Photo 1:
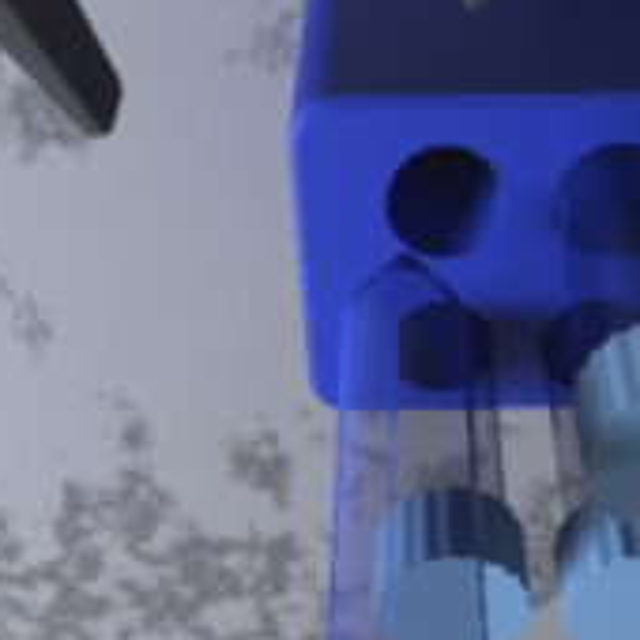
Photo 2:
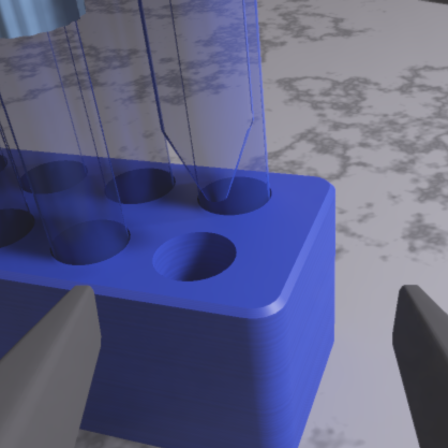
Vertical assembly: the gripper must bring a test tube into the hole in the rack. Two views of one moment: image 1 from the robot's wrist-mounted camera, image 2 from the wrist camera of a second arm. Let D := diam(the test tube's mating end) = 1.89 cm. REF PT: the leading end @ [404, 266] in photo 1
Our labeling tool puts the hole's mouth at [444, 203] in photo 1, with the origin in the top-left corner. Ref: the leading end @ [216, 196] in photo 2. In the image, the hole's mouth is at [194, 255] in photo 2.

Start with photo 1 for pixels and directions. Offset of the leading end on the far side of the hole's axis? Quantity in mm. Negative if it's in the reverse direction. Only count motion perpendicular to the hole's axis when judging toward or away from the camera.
2.0

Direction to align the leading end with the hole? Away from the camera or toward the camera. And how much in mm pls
2.0 mm toward

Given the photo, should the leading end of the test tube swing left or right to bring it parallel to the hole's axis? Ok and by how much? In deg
0°
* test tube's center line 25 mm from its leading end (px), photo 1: [405, 359]
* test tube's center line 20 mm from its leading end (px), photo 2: [205, 107]
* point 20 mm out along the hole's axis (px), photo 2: [181, 179]
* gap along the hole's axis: 15.3 mm
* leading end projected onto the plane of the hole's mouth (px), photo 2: [224, 253]
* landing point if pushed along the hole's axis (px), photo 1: [404, 217]
